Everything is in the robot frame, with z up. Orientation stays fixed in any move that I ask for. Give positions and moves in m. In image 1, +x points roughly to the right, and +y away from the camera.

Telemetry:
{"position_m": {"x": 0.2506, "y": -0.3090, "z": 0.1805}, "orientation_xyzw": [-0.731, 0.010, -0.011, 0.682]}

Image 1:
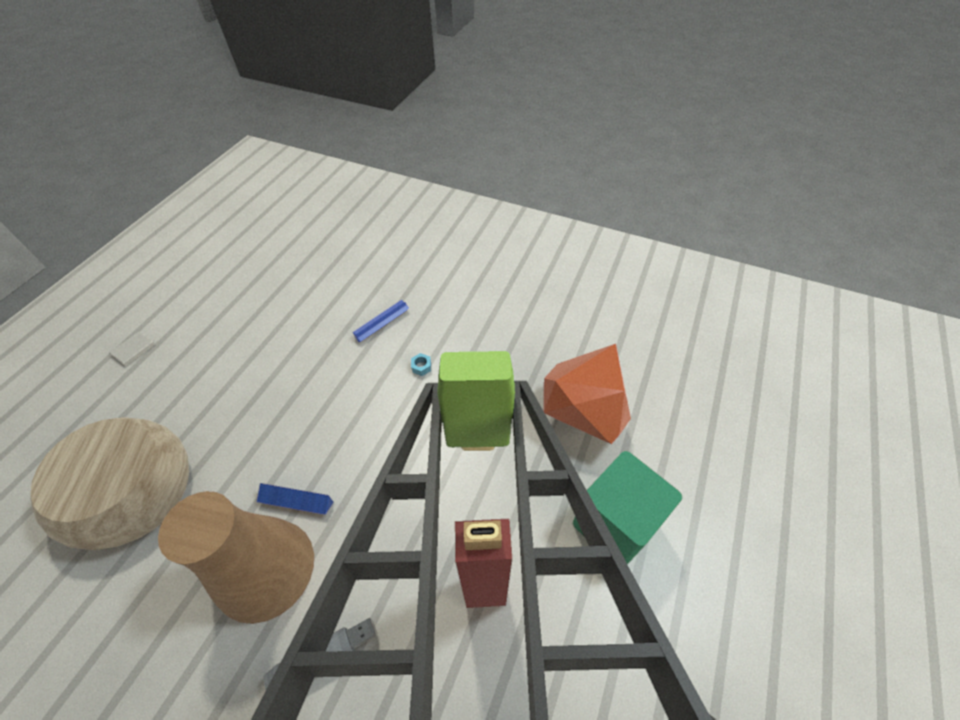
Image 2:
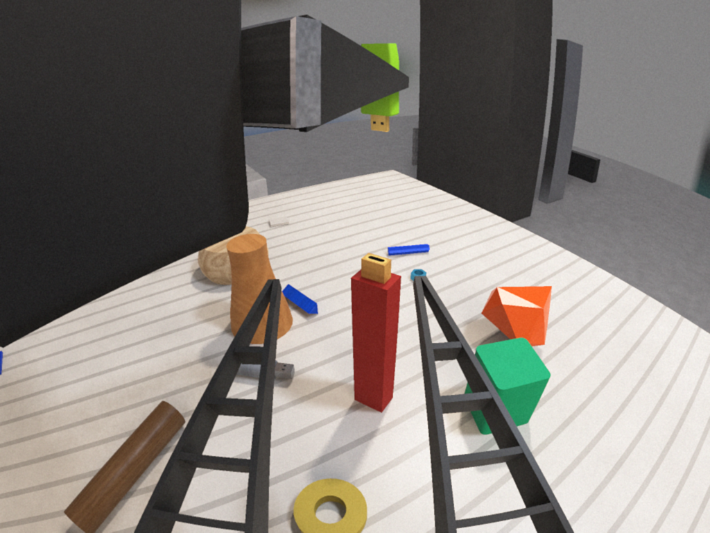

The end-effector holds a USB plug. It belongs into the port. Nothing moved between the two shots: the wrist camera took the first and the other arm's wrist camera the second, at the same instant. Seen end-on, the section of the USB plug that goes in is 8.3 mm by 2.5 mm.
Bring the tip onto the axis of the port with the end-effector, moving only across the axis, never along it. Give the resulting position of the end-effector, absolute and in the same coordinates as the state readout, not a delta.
{"x": 0.2507, "y": -0.3116, "z": 0.1805}
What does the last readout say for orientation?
[-0.731, 0.010, -0.011, 0.682]
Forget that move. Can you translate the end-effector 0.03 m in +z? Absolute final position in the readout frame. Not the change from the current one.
{"x": 0.2506, "y": -0.3090, "z": 0.2105}
